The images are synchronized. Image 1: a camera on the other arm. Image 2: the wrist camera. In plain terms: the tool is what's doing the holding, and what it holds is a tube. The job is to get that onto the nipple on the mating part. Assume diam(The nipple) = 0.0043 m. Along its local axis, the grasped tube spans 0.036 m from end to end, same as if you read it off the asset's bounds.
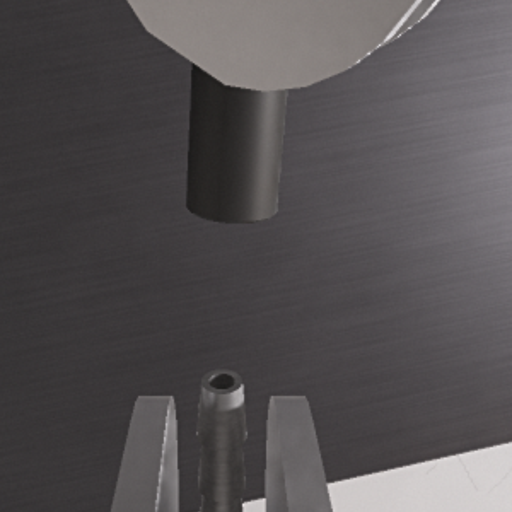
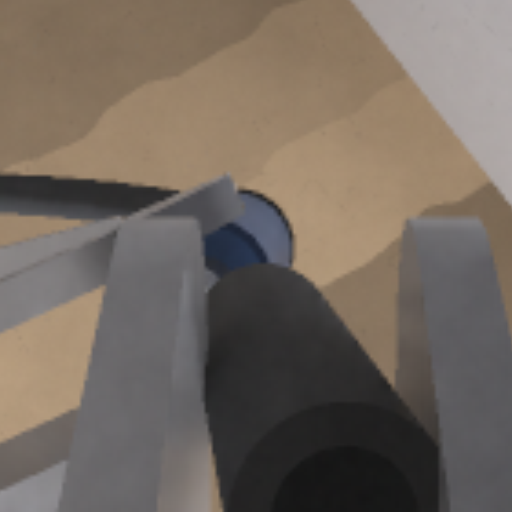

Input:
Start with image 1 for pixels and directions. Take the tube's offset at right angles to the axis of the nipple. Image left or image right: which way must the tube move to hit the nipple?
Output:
Image left
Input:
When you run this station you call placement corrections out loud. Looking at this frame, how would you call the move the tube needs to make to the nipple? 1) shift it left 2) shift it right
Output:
1
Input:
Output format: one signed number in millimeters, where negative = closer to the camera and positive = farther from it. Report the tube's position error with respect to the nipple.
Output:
7
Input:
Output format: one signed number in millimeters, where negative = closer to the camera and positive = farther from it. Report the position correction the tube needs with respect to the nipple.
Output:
-7
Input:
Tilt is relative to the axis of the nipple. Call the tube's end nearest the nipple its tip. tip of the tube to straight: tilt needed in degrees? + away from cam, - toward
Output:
+8°
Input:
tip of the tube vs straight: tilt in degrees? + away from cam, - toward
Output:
-8°
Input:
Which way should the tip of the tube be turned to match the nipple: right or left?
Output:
Right
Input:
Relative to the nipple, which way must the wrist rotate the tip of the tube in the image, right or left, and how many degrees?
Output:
Right, 3 degrees
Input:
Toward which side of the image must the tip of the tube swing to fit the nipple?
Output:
Right
